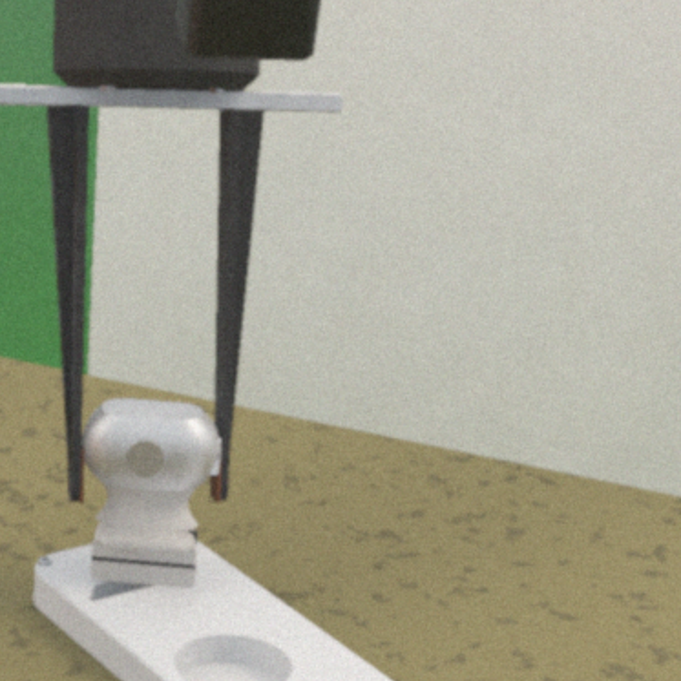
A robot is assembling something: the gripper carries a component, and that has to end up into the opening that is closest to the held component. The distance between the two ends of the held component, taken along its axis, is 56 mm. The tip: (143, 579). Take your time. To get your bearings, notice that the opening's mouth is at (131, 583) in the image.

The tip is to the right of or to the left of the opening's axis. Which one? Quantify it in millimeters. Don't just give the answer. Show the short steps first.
Tip at (143, 579), opening at (131, 583)
Gap along the axis ≈ 0.5 mm
Pushed straight in, it lands at (143, 580)
Its miss has a component of 11.9 px to the right
Scale that way ≈ 3.17 px/mm
Offset = 11.9 / 3.17 = 3.8 mm
Answer: Right, 3.8 mm
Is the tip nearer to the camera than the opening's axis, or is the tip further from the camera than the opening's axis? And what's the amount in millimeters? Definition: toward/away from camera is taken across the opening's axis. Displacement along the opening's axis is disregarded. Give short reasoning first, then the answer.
Tip at (143, 579), opening at (131, 583)
Gap along the axis ≈ 0.5 mm
Pushed straight in, it lands at (143, 580)
Its miss has a component of 3.7 px further from the camera
Scale that way ≈ 1.47 px/mm
Offset = 3.7 / 1.47 = 2.5 mm
Answer: Further, 2.5 mm
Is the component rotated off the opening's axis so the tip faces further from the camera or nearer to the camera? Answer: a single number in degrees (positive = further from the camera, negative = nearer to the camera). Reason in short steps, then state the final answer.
Tip at (143, 579)
50 mm back along its center line: (151, 428)
If it were straight, that would be at (151, 433)
The difference has a component of 5.8 px further from the camera
At about 1.28 px/mm, that's 5.8 / 1.28 = 4.5 mm
Its rear end leans asin(4.5 / 50) = 5° that way, so its tip points nearer to the camera
Answer: -5
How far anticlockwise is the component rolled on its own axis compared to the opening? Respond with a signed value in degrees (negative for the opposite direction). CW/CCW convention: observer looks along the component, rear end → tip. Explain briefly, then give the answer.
Across its tip, its midline runs from (95, 575) to (191, 583)
Matched to the opening, that would run from (102, 587) to (183, 571)
So it's rolled about 39° clockwise
Answer: -39
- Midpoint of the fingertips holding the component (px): (147, 500)
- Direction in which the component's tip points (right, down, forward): [-0.05, 0.98, 0.20]
